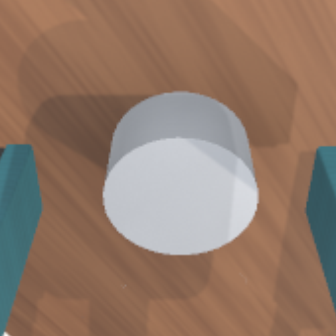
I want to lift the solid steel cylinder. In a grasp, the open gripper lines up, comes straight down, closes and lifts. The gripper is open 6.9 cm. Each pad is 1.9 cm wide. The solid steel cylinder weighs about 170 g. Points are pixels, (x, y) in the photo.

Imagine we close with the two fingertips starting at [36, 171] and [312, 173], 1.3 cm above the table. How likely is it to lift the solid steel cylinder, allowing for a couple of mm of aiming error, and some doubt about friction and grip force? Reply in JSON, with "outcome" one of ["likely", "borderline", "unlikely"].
{"outcome": "likely"}
